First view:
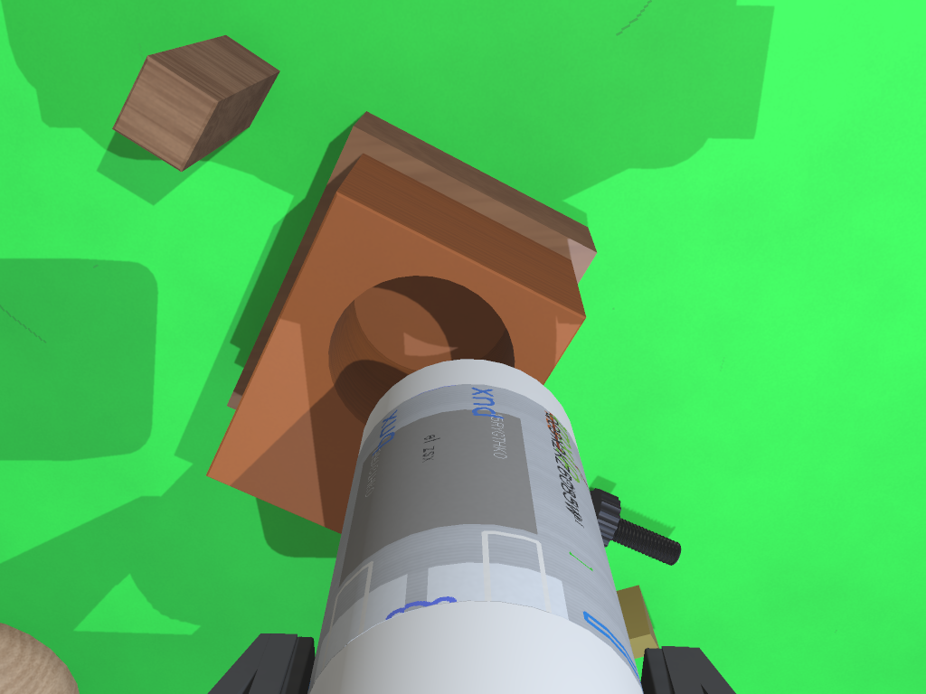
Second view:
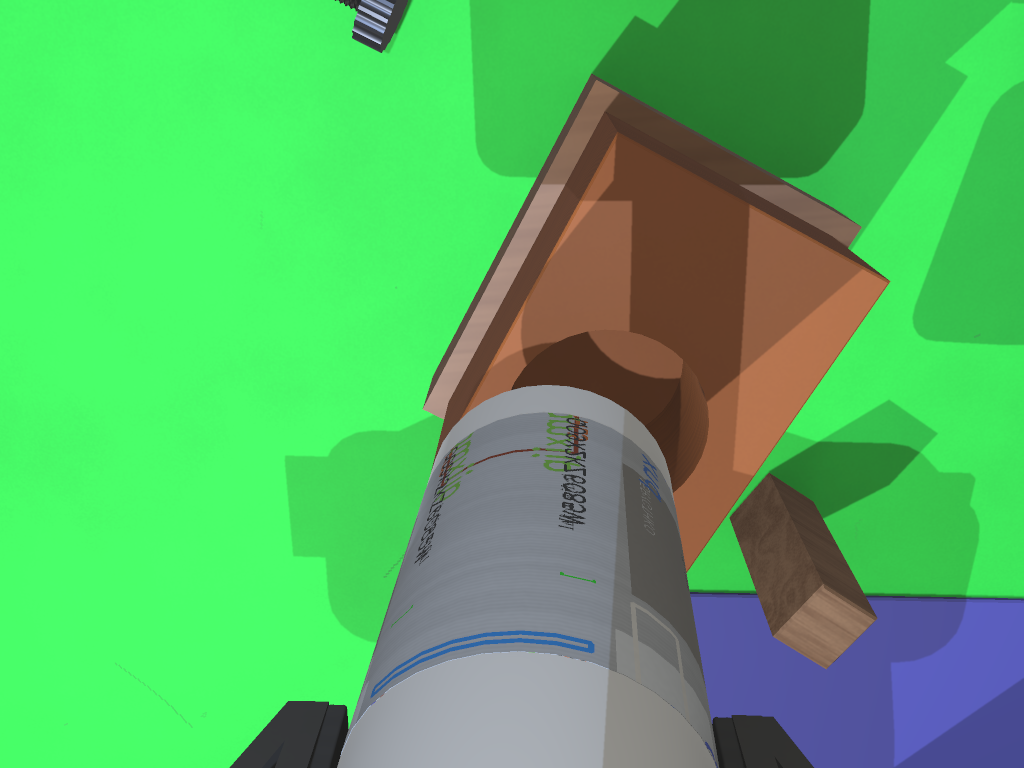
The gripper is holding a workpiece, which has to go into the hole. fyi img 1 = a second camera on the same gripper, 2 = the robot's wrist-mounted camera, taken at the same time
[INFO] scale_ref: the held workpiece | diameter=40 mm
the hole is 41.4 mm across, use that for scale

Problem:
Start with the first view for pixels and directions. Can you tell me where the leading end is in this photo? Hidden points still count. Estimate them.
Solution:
(468, 452)

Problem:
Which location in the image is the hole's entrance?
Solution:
(421, 363)

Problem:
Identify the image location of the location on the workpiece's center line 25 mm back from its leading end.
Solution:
(470, 530)

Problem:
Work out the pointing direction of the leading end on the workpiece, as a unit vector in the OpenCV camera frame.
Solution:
[-0.01, -0.39, 0.92]

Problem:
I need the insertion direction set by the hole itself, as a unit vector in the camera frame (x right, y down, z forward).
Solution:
[0.03, -0.41, 0.91]

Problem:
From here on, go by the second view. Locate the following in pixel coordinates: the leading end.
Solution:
(550, 489)

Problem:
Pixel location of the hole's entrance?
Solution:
(605, 427)

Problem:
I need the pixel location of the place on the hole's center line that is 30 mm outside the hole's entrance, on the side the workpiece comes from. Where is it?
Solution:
(616, 499)

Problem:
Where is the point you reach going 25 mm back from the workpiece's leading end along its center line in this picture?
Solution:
(544, 575)

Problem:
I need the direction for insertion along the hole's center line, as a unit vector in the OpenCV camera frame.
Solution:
[0.03, -0.37, 0.93]

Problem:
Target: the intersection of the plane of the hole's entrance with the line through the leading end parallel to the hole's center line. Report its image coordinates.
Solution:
(549, 413)

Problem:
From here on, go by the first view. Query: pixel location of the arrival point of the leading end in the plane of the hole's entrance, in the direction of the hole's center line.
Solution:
(472, 376)

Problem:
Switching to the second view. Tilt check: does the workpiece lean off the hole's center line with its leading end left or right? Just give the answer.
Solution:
Right

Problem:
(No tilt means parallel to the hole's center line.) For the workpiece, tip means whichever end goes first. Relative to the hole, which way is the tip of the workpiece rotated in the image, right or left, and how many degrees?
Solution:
Right, 3 degrees

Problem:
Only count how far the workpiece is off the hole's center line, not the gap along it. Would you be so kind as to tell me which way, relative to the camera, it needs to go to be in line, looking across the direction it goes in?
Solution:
Away from the camera

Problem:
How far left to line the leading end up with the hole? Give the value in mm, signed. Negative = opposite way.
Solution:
-10.9

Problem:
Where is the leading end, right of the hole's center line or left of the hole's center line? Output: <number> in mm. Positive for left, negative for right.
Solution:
+10.9

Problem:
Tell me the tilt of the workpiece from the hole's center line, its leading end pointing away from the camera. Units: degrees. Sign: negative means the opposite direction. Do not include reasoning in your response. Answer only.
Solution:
-1

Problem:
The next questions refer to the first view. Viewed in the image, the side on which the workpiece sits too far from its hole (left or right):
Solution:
Right

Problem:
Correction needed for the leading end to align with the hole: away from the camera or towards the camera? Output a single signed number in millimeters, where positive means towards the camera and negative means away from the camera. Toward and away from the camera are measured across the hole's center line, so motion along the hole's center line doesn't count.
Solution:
+1.6

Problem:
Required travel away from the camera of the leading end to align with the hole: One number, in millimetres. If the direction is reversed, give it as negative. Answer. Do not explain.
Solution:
-1.6
